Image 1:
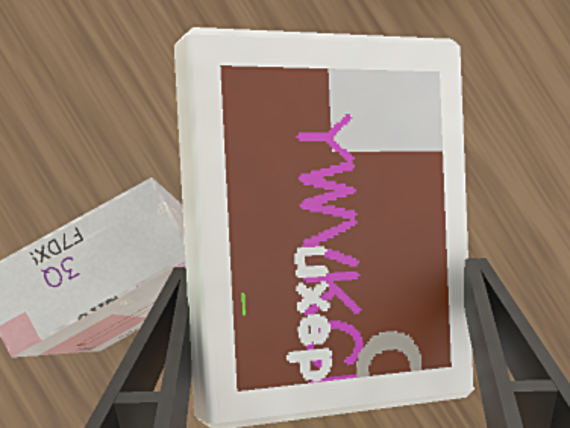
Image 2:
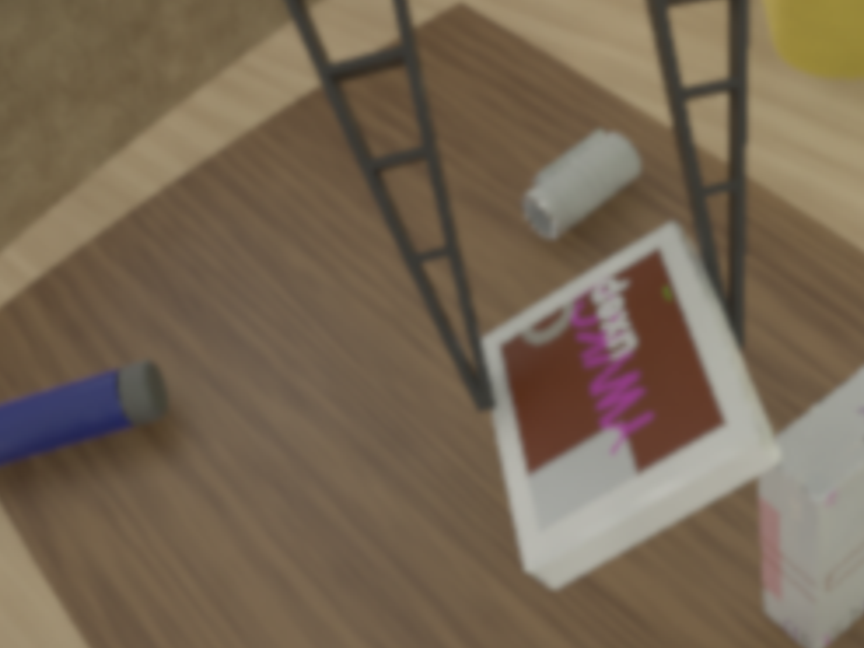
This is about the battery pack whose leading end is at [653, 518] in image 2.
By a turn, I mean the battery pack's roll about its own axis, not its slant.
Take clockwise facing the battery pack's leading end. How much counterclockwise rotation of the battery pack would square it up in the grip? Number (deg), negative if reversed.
-23
